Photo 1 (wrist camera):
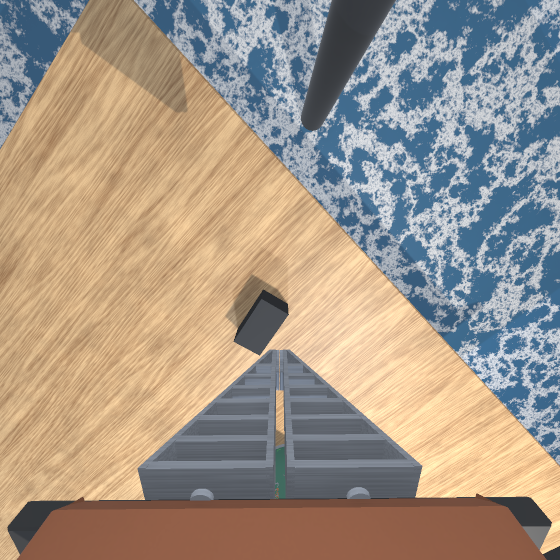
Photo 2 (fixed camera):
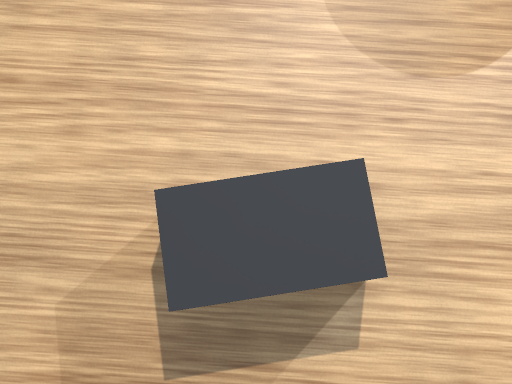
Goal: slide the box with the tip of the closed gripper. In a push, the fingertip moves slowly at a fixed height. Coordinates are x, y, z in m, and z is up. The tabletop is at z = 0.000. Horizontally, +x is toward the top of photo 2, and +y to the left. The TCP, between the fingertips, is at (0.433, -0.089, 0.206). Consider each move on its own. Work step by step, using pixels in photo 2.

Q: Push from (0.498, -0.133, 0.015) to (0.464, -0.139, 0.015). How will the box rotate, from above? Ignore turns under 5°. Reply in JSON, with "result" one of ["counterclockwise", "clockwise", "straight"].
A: Center of mass: (267, 238)
Path: (188, 152) to (201, 246)
Looking along the push, its line passes 0.023 m right of the center of mass.
Pushing on the right turns it counterclockwise.
Answer: {"result": "counterclockwise"}

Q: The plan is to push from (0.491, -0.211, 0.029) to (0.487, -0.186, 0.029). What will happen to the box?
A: Center of mass: (267, 238)
Path: (415, 162) to (341, 173)
Looking along the push, its line passes 0.016 m right of the center of mass.
Pushing on the right turns it counterclockwise.
Answer: It slides, and turns counterclockwise by about 10° (seen from above).

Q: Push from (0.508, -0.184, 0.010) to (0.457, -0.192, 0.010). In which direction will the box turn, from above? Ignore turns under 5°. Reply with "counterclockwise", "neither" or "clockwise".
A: Center of mass: (267, 238)
Path: (326, 128) to (352, 266)
Looking along the push, its line passes 0.028 m left of the center of mass.
Pushing on the left turns it clockwise.
Answer: clockwise

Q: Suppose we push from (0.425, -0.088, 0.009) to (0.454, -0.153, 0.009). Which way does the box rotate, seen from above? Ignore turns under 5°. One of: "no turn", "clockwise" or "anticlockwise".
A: Center of mass: (267, 238)
Path: (53, 361) to (242, 274)
Looking along the push, its line passes 0.007 m right of the center of mass.
Pushing on the right turns it counterclockwise.
Answer: anticlockwise

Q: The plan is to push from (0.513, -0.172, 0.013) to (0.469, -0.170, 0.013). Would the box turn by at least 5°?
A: Center of mass: (267, 238)
Path: (295, 113) to (290, 233)
Looking along the push, its line passes 0.008 m left of the center of mass.
Pushing on the left turns it clockwise.
Answer: Yes.
